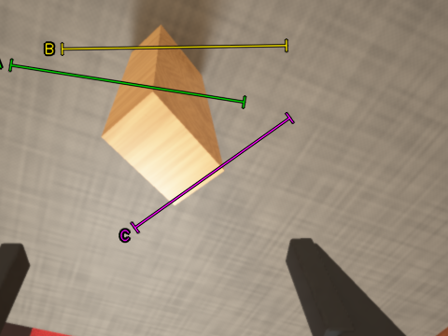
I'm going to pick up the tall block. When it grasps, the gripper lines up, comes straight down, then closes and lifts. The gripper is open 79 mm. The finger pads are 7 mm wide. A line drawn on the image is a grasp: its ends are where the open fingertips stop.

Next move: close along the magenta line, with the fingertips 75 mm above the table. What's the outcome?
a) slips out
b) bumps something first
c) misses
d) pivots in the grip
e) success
c
